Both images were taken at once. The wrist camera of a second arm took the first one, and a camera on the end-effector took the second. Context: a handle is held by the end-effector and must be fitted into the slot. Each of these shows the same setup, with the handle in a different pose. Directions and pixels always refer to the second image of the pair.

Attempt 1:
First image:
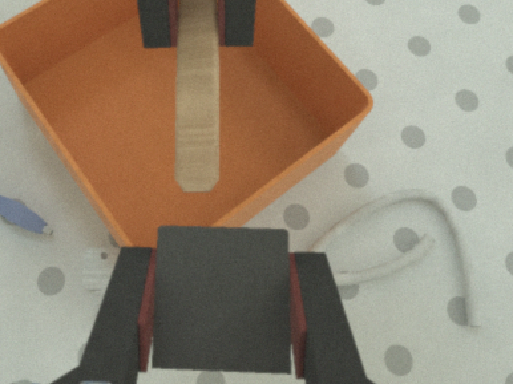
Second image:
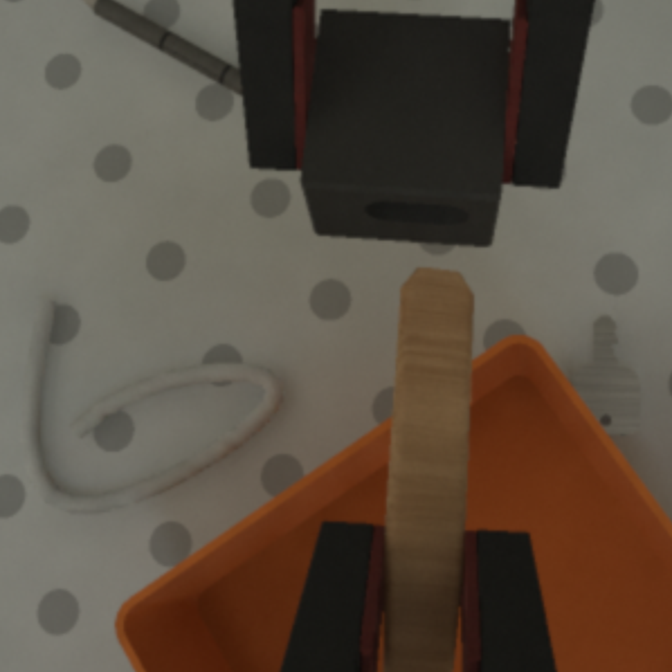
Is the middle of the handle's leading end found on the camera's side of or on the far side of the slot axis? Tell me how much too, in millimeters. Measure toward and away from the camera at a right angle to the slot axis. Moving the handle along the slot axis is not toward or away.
Far side, 0.1 mm

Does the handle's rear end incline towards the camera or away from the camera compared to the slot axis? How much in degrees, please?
Towards, 2 degrees

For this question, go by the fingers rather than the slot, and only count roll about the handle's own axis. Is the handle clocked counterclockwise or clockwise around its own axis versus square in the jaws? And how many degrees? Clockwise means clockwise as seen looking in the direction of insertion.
Clockwise, 13 degrees

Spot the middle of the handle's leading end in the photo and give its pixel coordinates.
(438,271)

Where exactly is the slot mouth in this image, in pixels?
(416,213)

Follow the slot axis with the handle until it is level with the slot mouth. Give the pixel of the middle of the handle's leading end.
(442,215)

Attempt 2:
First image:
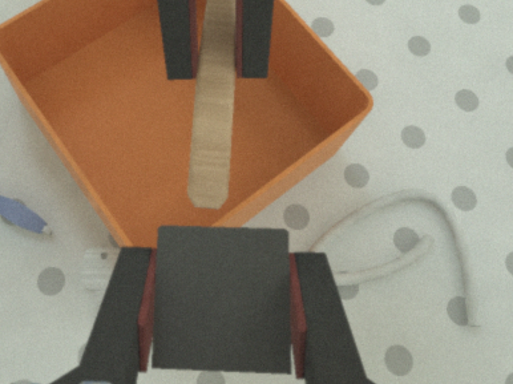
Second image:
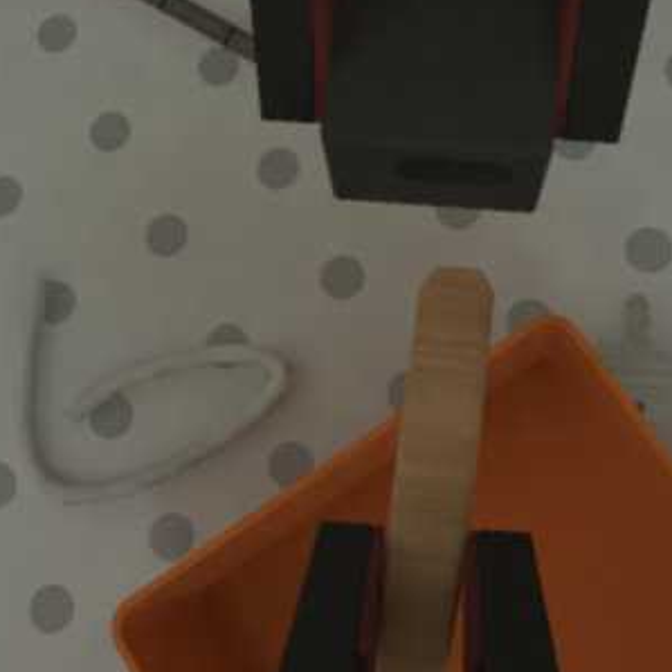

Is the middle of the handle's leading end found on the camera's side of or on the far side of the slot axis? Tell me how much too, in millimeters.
Far side, 23.6 mm

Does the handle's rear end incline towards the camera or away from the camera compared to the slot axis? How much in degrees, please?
0 degrees

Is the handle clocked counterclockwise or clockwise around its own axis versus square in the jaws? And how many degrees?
Counterclockwise, 7 degrees

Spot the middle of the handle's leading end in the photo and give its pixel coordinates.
(459,269)

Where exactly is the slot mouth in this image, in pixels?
(453,172)

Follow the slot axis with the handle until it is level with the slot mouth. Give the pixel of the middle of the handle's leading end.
(462,221)

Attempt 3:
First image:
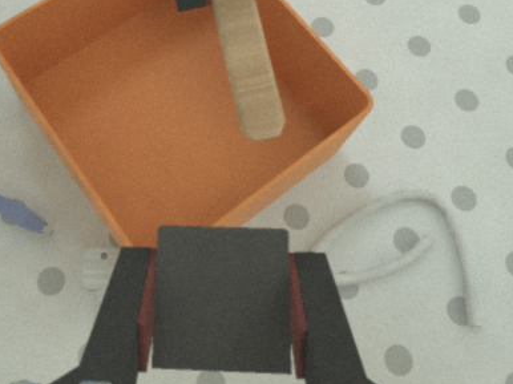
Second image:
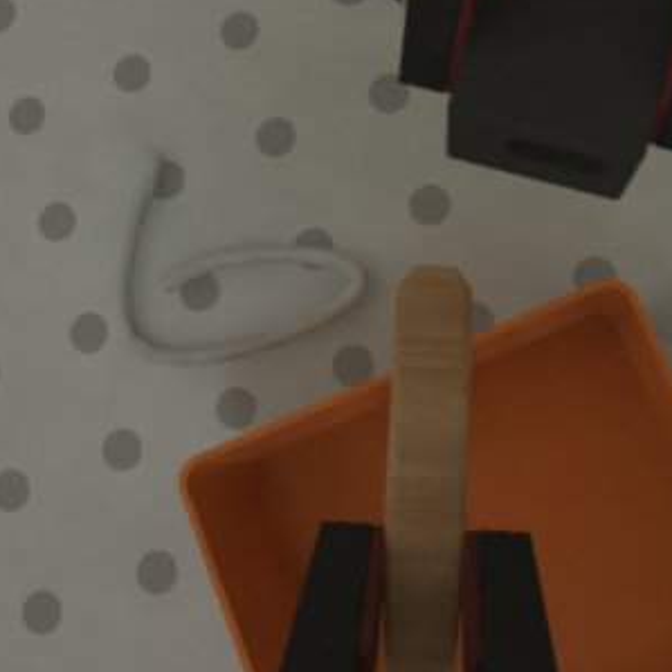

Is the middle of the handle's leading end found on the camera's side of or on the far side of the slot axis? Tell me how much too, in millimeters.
Camera's side, 2.3 mm

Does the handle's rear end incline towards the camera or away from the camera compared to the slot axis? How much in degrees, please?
Towards, 5 degrees

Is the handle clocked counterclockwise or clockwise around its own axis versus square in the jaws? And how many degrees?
Clockwise, 4 degrees

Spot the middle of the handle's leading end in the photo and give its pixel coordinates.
(435,267)

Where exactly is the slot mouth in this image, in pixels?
(554,157)

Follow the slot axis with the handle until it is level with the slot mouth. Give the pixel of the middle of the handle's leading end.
(473,131)

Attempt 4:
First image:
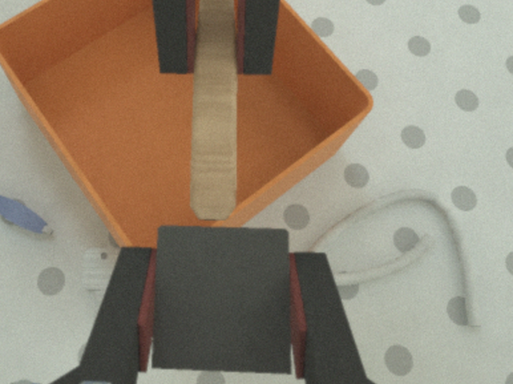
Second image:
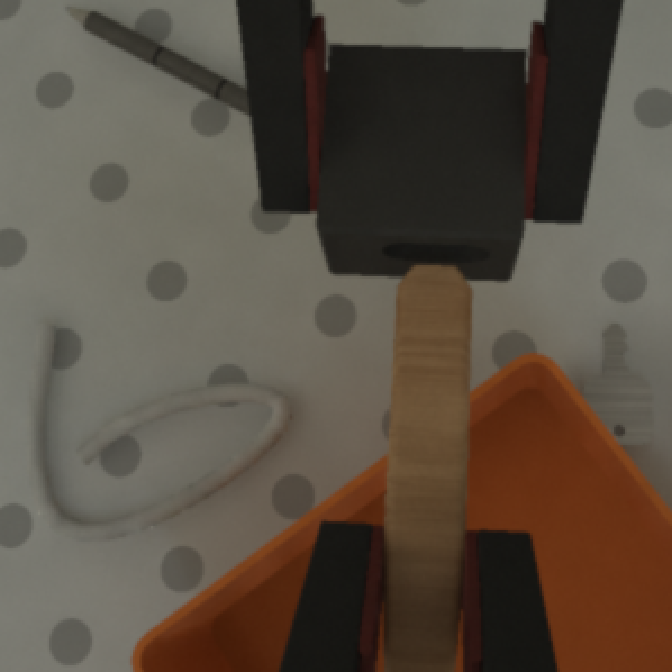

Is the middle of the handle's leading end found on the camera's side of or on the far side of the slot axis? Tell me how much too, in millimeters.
0.0 mm

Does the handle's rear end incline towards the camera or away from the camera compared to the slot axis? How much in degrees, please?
0 degrees

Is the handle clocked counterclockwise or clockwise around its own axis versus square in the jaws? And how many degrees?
0 degrees

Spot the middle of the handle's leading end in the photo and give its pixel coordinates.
(435,267)

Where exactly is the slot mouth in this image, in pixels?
(436,253)

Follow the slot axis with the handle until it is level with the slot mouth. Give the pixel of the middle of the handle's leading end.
(436,253)
